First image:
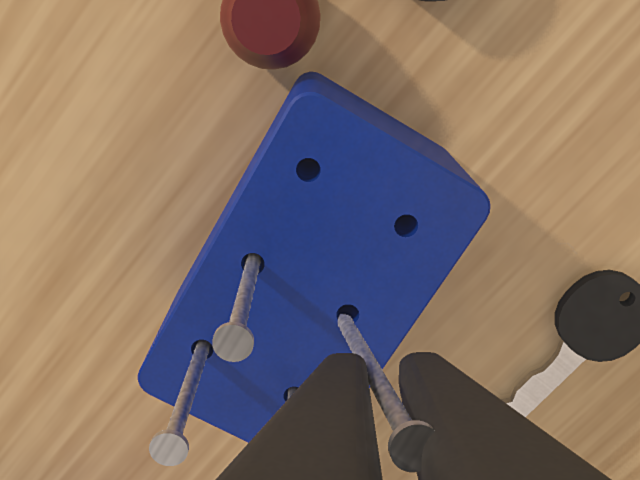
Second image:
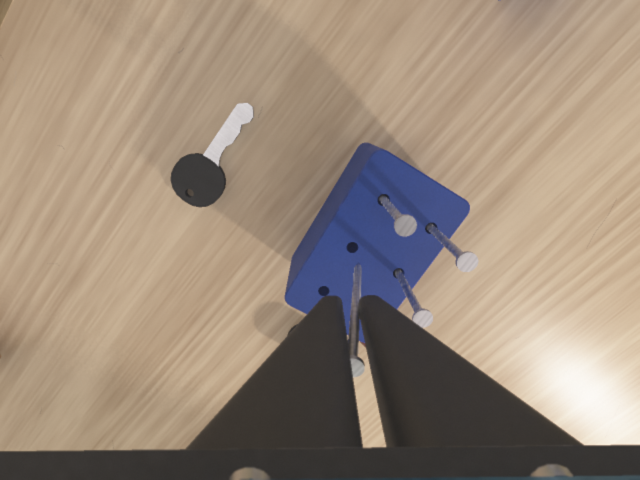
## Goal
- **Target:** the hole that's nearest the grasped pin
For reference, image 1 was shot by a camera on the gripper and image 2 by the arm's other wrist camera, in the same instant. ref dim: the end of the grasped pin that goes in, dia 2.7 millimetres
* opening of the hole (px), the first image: [347, 314]
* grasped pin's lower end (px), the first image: [341, 314]
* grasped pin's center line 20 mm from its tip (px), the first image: [363, 355]
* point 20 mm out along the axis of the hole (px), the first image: [353, 366]
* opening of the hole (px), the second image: [352, 247]
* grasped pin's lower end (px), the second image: [358, 262]
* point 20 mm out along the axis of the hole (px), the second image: [358, 269]
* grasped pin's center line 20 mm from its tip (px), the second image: [356, 295]
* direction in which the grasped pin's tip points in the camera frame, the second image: [0.13, -0.44, 0.89]
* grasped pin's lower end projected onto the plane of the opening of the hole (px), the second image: [356, 255]
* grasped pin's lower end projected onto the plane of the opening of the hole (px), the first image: [339, 299]

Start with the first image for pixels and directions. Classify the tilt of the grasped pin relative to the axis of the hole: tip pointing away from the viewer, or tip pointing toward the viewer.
away

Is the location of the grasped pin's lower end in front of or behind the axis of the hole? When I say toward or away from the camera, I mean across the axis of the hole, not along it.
in front

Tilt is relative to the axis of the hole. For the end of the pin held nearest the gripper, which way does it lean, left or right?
right

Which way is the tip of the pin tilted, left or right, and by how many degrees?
Left, 9 degrees

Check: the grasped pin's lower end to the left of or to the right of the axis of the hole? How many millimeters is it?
1 mm left
